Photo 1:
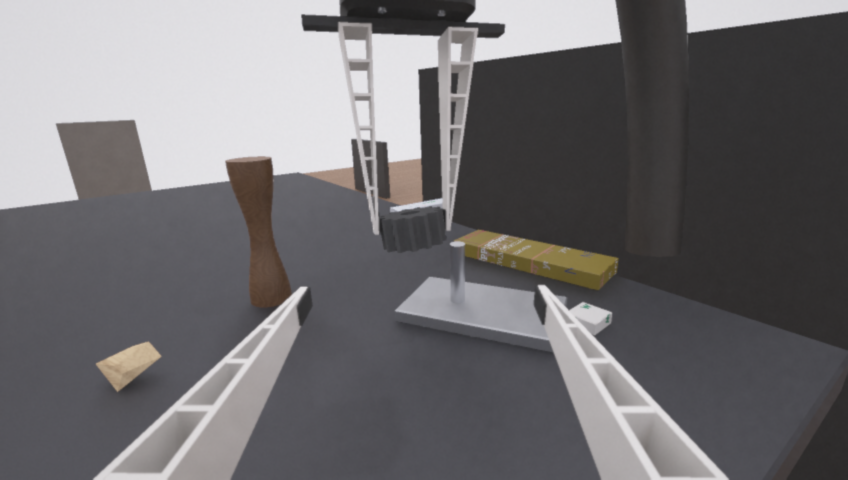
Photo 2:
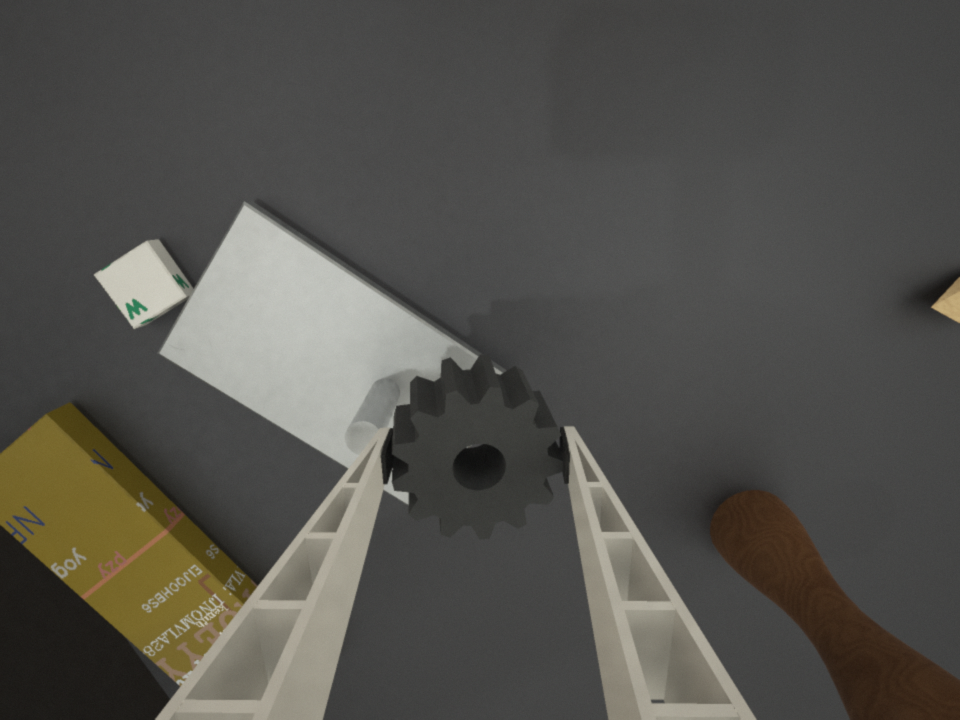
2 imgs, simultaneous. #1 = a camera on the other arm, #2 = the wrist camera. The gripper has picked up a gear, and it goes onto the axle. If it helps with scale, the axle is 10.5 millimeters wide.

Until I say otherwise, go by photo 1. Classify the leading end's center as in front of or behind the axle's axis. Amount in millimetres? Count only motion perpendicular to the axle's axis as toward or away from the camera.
In front, 11.6 mm

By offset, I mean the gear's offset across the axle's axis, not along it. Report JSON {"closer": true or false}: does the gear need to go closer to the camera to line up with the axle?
{"closer": false}

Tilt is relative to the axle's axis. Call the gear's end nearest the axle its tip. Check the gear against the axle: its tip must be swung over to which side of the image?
Left

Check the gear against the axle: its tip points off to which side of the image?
Right

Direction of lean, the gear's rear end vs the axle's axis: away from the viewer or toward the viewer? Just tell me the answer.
Away

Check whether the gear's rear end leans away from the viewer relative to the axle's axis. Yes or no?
Yes

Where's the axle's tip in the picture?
[457, 243]

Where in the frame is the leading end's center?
[415, 243]

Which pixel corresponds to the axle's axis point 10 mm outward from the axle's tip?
[457, 230]

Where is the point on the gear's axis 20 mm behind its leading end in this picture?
[410, 214]

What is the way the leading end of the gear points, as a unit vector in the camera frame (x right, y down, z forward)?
[0.15, 0.96, 0.22]

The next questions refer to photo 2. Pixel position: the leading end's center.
[470, 426]

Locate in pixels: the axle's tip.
[363, 438]

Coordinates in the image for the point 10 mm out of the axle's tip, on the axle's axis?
[356, 452]

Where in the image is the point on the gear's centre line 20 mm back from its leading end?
[478, 464]

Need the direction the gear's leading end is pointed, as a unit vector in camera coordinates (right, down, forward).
[-0.11, -0.36, 0.93]

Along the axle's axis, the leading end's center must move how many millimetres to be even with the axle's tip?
4.9 mm

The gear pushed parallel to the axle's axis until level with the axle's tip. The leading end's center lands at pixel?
[471, 420]

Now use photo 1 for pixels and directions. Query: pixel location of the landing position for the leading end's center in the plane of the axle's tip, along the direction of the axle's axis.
[415, 250]
